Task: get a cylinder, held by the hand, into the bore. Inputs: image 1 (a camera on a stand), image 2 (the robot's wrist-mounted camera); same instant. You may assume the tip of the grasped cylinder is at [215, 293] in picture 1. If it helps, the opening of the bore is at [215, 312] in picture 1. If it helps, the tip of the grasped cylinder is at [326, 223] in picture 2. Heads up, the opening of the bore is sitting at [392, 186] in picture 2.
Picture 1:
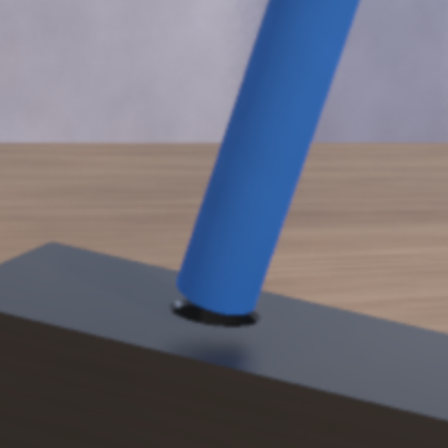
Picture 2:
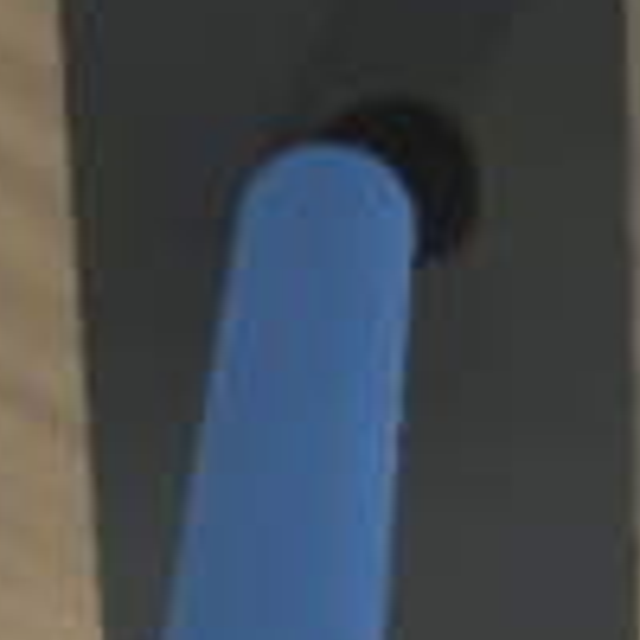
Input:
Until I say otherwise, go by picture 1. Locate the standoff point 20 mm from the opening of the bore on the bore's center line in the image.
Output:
[235, 162]

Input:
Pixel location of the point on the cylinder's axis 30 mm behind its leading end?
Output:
[287, 80]

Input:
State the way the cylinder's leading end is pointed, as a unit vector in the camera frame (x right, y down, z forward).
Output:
[-0.32, 0.88, 0.35]

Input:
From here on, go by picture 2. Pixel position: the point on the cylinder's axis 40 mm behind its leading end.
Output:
[285, 554]

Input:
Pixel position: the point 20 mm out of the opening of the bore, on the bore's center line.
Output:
[407, 259]

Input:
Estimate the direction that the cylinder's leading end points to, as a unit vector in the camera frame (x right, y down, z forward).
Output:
[0.07, -0.58, 0.81]

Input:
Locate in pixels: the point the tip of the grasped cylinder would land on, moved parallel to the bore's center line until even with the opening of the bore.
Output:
[325, 210]

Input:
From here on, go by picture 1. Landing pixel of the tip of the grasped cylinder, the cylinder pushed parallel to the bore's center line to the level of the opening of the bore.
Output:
[211, 322]

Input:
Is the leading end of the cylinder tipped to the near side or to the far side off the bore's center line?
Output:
far side

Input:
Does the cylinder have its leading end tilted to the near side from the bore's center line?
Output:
no

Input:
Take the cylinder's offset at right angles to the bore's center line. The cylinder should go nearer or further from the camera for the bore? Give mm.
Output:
Further, 4.4 mm.

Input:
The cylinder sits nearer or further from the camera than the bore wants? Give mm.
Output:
Nearer, 4.4 mm.

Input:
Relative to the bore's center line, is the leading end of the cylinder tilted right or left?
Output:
left

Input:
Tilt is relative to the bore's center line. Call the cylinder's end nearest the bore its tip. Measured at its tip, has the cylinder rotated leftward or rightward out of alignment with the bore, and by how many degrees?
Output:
Leftward, 10°

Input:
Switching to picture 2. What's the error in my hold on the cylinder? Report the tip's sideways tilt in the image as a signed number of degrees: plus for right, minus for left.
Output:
4°

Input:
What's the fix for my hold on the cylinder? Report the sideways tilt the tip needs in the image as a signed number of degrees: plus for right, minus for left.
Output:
-4°
